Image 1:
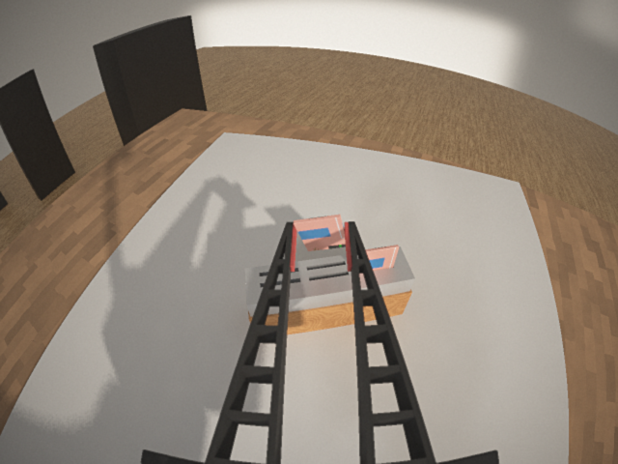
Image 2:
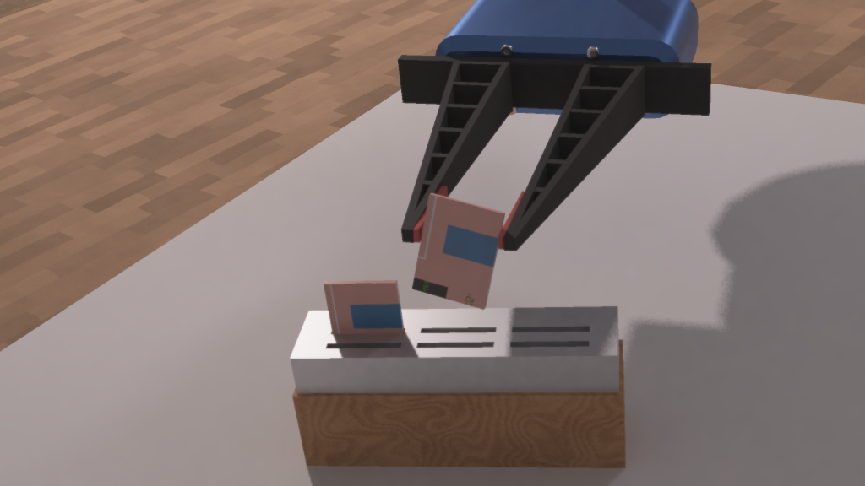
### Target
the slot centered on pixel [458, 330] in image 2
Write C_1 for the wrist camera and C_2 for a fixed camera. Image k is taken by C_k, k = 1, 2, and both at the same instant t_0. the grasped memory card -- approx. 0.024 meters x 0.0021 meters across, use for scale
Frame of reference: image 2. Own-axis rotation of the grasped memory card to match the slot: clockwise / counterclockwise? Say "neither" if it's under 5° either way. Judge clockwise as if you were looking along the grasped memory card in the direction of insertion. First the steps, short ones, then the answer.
Across its lower end, its midline runs from (412, 288) to (484, 308)
Matched to the slot, that would run from (411, 290) to (486, 306)
So it's rolled about 11° clockwise
So: counterclockwise

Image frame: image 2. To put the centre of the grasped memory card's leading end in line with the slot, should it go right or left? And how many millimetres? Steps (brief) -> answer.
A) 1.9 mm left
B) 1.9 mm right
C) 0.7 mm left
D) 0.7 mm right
Lower end at (448, 298), slot at (458, 330)
Gap along the axis ≈ 17.5 mm
Pushed straight in, it lands at (453, 344)
Its miss has a component of 5.8 px left
Scale that way ≈ 3.09 px/mm
Offset = 5.8 / 3.09 = 1.9 mm
So: B

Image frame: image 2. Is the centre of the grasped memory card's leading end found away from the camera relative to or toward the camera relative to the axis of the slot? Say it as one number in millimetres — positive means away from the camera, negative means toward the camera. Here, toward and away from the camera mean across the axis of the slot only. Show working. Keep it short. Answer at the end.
Image 2: lower end at (448, 298), slot at (458, 330)
Image 1: lower end at (327, 247), slot at (328, 275)
Let g be the gap along the axis, d the offset away from image 2's camera, and s the offset to the right in image 2
s ≈ -1.9 mm
In image 2 it looks 10.2 mm out along the axis: 0.83 g + 0.56 d = 10.2
In image 1 it looks 16.5 mm out along the axis: 0.59 g - 0.73 d - 0.34 s = 16.5
Solving: g = 17.4 mm, d = -7.6 mm
So: -7.6

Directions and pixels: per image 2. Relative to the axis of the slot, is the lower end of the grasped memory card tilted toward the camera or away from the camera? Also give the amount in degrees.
toward, 9°

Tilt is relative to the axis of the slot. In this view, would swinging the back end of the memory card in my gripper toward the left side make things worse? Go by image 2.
No

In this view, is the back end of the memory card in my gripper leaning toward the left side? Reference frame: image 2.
No
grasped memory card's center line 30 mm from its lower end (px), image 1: (317, 220)
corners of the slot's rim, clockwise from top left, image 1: (308, 276), (347, 271), (349, 274), (309, 280)
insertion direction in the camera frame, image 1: [0.02, 0.70, 0.71]
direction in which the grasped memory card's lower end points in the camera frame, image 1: [0.23, 0.49, 0.84]
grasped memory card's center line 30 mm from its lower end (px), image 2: (466, 209)
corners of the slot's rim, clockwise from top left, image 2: (421, 328), (496, 327), (495, 332), (420, 333)
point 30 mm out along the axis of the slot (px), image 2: (449, 251)
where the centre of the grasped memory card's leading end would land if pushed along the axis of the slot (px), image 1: (327, 266)
